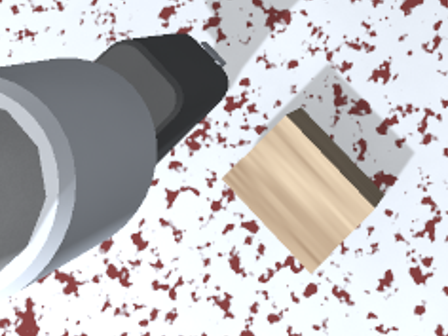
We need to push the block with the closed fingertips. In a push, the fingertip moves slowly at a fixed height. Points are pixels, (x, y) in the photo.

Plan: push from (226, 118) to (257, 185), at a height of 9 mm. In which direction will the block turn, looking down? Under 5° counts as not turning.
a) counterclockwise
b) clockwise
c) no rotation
a
